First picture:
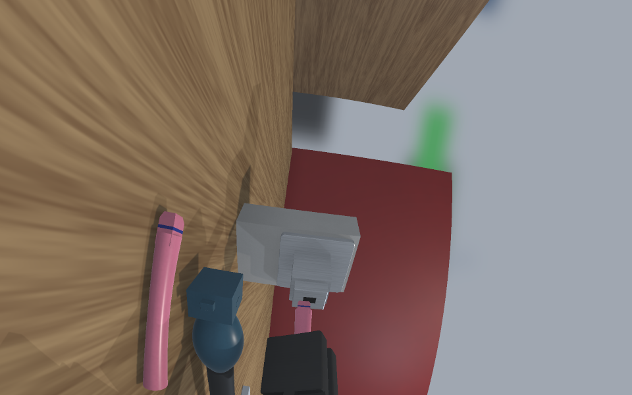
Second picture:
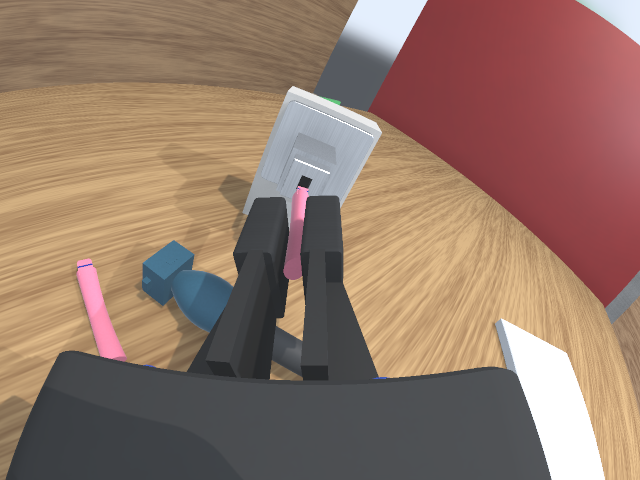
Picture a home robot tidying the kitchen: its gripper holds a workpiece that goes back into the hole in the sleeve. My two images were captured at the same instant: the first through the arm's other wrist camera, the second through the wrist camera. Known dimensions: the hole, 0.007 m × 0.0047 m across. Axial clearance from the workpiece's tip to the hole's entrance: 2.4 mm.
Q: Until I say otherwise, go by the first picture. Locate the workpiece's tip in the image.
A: [303, 302]

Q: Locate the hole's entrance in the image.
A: [309, 300]

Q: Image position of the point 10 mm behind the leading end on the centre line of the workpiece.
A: [303, 317]

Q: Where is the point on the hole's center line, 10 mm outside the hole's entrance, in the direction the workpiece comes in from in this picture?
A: [309, 314]

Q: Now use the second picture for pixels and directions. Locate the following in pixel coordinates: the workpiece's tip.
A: [300, 192]

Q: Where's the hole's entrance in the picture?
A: [304, 184]

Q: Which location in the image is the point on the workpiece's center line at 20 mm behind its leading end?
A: [298, 218]

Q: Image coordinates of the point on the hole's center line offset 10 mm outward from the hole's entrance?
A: [302, 195]

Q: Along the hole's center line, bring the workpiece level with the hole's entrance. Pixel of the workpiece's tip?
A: [301, 189]

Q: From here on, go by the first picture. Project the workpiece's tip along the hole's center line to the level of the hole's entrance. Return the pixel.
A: [304, 299]

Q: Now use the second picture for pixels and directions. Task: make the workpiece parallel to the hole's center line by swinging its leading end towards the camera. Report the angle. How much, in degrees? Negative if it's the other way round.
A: -1

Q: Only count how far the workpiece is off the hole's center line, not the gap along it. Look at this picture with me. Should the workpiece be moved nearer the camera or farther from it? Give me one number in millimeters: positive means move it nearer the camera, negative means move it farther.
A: +2.8 mm

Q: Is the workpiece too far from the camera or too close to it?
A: Too far from the camera, by 2.8 mm.

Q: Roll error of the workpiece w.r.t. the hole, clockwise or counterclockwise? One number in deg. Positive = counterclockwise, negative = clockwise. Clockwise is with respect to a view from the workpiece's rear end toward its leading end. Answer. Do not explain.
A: 3

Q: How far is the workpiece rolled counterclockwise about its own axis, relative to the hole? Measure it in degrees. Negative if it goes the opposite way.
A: 3

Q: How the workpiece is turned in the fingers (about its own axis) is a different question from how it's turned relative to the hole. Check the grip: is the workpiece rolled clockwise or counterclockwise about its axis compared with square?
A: Clockwise

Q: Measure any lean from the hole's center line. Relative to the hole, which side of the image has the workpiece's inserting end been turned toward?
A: Left

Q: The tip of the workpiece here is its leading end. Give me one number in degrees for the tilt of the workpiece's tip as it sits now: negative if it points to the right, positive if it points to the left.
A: +3°
